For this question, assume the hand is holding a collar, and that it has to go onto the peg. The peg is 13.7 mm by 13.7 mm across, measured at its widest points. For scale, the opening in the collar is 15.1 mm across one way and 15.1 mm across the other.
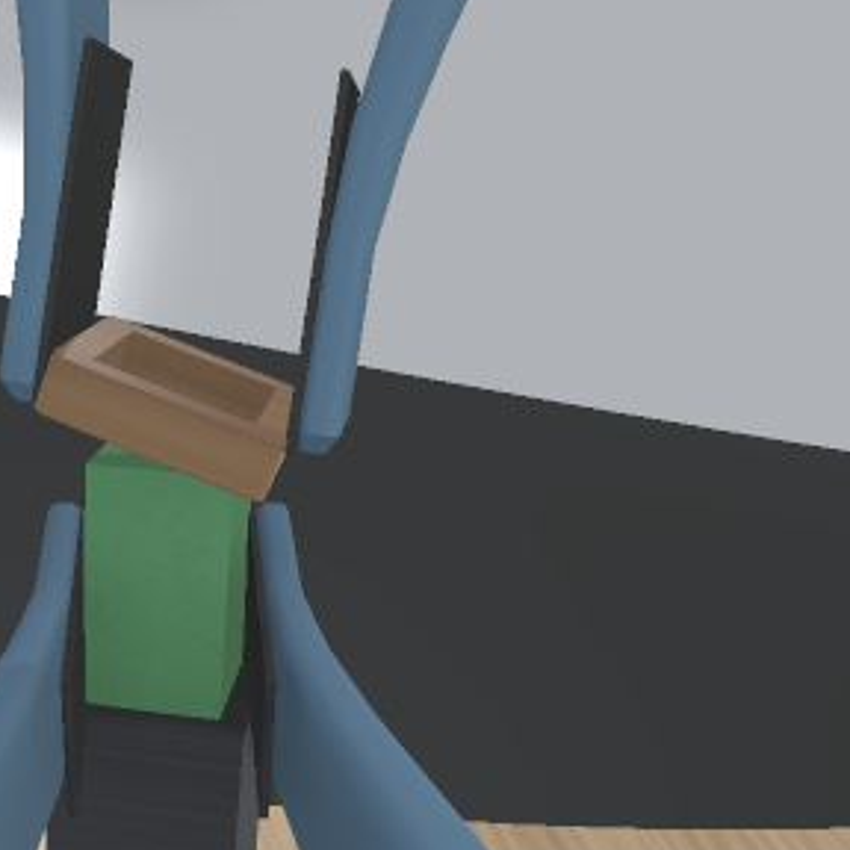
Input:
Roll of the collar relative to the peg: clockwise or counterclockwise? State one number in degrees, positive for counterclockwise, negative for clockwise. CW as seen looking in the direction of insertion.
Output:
0
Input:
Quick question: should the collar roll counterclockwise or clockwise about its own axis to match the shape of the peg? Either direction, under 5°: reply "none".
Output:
none
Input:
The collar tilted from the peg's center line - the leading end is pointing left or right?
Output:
Left
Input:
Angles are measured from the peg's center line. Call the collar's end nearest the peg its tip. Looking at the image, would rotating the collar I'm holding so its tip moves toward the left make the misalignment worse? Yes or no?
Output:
Yes
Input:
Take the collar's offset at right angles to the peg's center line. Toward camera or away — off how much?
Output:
4.4 mm toward the camera.
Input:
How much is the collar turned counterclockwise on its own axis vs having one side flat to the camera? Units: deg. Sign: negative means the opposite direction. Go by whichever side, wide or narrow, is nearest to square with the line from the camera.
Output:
-6
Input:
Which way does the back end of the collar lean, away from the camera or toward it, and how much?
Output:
Toward the camera, 3 degrees.
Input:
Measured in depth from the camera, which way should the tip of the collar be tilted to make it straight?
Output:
Toward the camera
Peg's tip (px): (173, 451)
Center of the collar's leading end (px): (169, 429)
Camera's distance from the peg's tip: 12.8 cm
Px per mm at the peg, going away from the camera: 2.8
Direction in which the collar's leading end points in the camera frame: [-0.33, 0.93, 0.13]
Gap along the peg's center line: 3.4 mm
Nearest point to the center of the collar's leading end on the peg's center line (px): (175, 417)
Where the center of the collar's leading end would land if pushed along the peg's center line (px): (168, 464)
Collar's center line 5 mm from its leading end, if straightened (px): (171, 376)
